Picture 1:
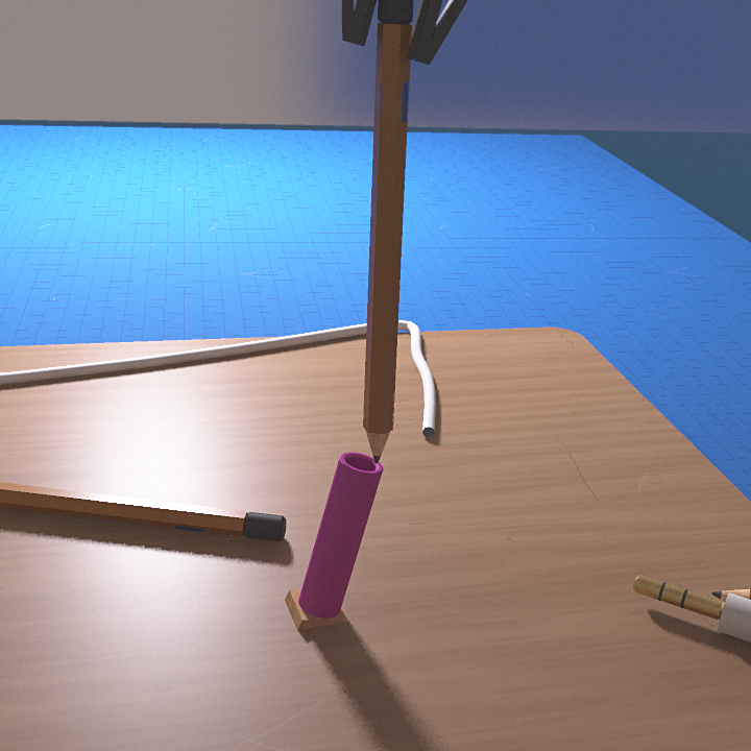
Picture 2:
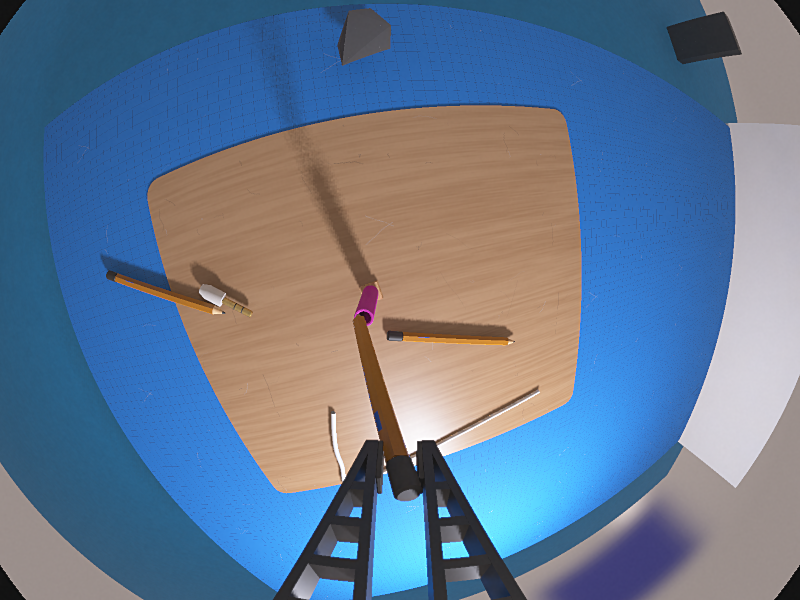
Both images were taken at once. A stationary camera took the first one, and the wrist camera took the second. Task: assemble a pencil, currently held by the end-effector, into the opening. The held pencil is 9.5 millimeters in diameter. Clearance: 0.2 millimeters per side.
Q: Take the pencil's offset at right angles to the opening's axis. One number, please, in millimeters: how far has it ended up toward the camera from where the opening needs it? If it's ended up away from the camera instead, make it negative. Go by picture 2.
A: +2.3 mm

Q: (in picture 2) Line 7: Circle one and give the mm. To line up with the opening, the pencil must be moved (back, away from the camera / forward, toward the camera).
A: Back, away from the camera, 2.3 mm

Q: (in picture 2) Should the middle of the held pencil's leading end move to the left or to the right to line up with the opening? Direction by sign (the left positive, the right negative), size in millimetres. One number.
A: -5.0

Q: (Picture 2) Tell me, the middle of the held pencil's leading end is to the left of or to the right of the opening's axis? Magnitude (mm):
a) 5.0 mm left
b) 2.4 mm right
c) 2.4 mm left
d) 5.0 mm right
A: a

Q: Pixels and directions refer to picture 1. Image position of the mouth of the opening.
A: (361, 462)

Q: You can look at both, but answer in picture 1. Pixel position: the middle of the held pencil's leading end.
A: (376, 462)

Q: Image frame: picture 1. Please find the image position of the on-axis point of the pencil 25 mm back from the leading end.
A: (379, 387)

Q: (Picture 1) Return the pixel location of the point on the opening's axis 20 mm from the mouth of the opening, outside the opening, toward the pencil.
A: (378, 405)

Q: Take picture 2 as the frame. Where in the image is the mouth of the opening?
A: (363, 317)

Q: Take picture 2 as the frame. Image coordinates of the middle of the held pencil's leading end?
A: (357, 314)

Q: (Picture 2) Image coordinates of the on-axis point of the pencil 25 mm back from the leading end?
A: (361, 330)

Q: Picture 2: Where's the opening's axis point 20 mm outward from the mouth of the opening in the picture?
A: (360, 330)

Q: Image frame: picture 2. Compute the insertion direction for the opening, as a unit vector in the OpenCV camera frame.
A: [0.00, -0.35, 0.94]

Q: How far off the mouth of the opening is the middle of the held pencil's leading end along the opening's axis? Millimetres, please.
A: 2.7 mm

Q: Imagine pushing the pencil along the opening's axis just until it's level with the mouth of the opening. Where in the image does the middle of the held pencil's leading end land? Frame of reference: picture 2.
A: (358, 313)

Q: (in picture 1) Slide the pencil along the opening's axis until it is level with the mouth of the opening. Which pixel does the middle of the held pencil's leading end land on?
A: (374, 470)

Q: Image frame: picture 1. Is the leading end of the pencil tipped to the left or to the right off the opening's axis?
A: right

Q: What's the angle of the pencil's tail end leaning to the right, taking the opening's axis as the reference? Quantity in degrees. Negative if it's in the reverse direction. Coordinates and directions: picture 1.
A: -13
